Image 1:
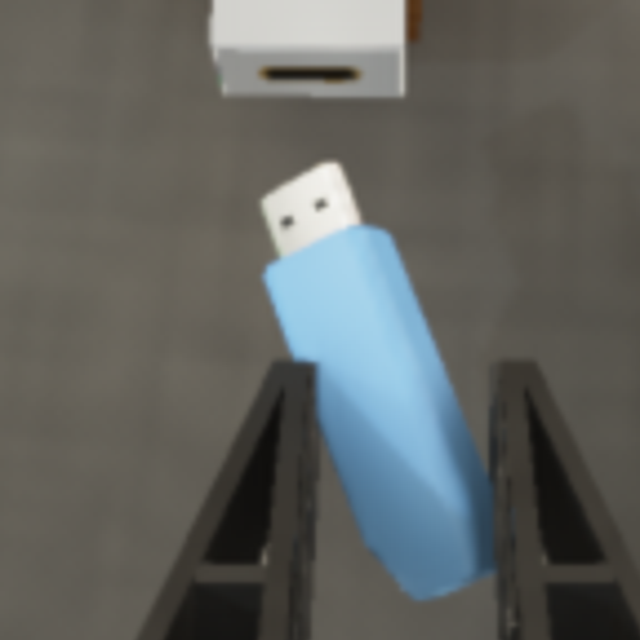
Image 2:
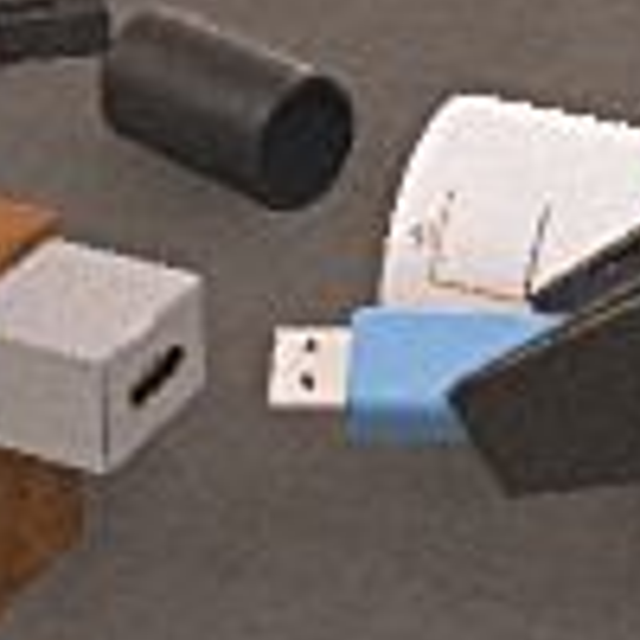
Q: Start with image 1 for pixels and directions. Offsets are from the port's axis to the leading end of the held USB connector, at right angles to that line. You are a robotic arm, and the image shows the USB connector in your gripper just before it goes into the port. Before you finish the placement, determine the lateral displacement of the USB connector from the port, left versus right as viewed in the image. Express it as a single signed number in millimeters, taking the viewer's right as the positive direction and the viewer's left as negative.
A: -1 mm
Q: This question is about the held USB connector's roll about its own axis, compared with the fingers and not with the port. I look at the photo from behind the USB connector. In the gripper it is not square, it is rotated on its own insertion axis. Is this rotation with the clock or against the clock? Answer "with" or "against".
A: against
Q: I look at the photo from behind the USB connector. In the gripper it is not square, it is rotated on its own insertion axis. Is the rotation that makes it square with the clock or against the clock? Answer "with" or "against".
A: with
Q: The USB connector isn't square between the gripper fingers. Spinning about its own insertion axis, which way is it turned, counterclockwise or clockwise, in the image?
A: counterclockwise
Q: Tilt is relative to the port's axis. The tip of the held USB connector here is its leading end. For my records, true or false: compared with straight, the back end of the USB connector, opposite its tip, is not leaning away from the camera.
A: True
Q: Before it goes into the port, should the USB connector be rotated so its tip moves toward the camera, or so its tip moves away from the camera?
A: It should be rotated so its tip moves toward the camera.
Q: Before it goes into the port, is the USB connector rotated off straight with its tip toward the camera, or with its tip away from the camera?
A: It's rotated with its tip away from the camera.
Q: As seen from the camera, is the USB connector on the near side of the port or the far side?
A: near
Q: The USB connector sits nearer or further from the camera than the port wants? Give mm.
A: Nearer, 4 mm.
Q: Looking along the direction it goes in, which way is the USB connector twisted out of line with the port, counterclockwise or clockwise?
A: It's twisted 29° counterclockwise out of line.
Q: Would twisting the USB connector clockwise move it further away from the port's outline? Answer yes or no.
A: No
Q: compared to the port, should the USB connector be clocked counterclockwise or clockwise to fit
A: clockwise
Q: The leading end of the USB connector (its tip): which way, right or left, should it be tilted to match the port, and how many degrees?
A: Right, 20°
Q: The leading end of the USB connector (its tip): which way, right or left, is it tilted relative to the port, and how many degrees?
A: Left, 20°
